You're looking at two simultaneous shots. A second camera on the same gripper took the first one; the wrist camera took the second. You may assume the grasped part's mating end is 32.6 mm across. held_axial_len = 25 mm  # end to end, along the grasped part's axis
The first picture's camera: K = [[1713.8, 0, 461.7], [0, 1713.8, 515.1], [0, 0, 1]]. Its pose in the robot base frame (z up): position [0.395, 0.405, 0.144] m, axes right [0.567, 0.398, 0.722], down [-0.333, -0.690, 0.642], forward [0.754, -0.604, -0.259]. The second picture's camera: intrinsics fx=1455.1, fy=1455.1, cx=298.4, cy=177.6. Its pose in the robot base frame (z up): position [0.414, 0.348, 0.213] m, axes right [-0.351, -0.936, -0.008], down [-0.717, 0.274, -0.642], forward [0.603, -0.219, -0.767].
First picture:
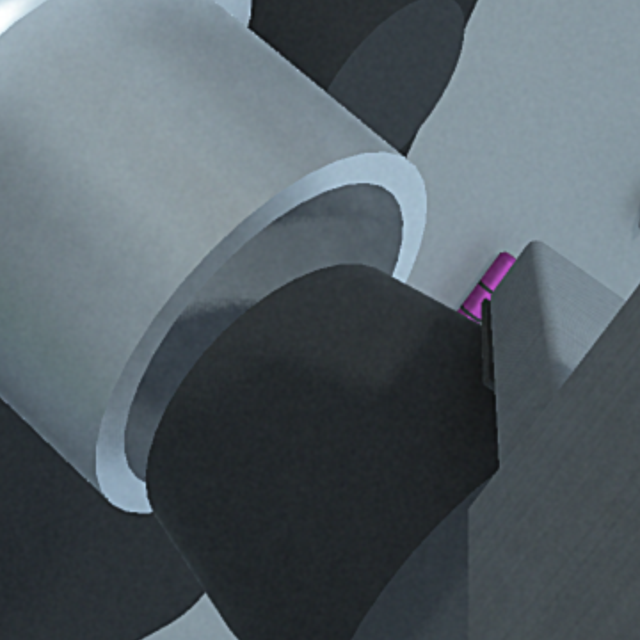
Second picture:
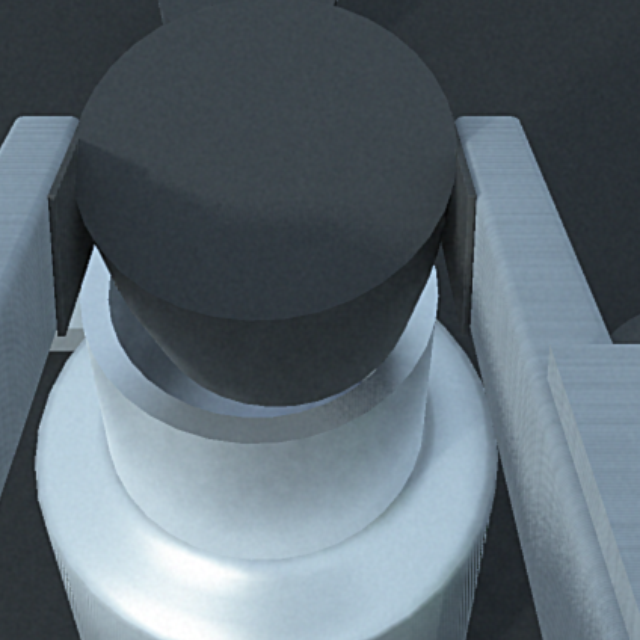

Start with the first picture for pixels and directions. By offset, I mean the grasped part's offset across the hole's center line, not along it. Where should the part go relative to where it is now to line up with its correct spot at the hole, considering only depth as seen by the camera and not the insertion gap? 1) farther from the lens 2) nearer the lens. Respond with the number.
1
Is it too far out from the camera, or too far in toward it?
Too far in toward the camera, 2.6 mm.
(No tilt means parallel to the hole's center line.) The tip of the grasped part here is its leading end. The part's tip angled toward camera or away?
away
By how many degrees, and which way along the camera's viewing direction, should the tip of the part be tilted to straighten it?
8° toward the camera
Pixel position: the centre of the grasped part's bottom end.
[280, 404]
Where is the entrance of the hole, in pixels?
[269, 340]
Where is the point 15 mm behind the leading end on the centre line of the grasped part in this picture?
[401, 514]
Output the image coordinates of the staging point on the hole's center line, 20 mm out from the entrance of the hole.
[436, 488]
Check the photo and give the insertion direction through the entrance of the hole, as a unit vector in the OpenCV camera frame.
[-0.72, -0.64, 0.26]
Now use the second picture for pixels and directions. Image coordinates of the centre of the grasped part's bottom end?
[280, 282]
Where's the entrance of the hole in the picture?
[259, 286]
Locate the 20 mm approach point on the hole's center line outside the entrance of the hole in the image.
[253, 167]
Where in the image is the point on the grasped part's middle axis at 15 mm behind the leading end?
[271, 207]
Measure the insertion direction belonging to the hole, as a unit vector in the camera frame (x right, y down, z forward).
[0.01, 0.64, 0.77]
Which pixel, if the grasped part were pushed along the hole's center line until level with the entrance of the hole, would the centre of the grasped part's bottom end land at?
[280, 313]
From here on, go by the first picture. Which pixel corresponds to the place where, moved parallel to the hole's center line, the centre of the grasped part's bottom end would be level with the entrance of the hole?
[233, 361]
